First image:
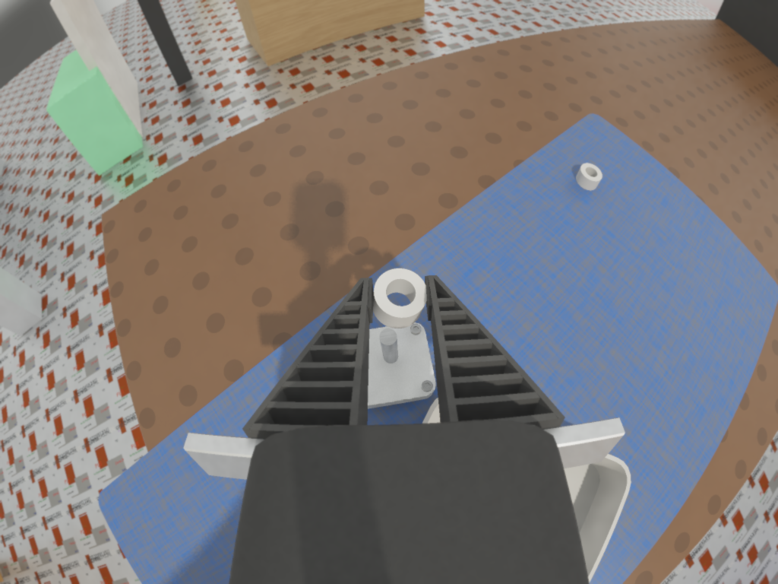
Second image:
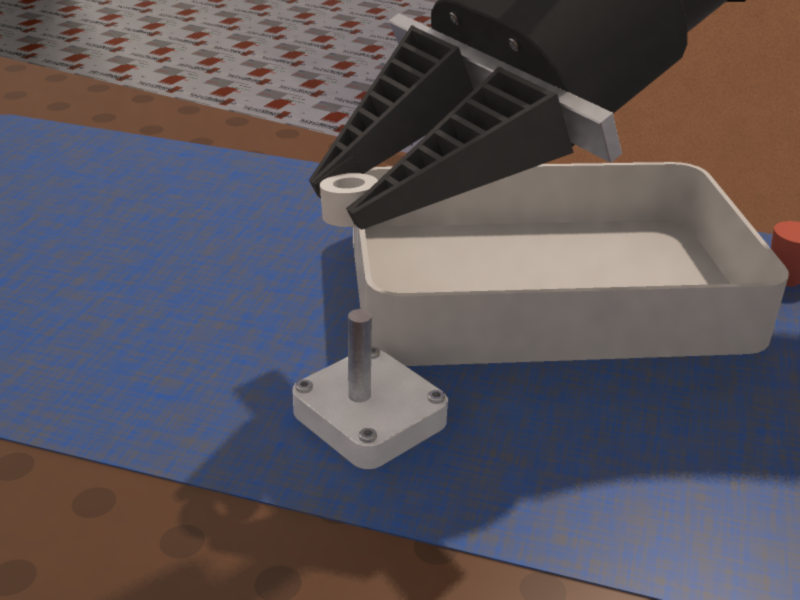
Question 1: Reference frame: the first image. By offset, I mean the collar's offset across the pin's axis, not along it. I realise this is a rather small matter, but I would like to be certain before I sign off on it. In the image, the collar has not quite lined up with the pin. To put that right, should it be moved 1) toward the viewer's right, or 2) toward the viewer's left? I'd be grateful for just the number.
2
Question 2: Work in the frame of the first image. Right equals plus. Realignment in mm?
-5.3 mm
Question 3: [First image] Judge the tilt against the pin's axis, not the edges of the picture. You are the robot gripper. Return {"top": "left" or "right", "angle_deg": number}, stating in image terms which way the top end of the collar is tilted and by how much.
{"top": "right", "angle_deg": 8}
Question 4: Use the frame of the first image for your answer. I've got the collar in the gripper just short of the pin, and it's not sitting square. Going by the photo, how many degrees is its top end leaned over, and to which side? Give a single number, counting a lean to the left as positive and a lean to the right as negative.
-8°
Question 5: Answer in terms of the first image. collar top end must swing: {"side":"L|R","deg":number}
{"side":"L","deg":8}
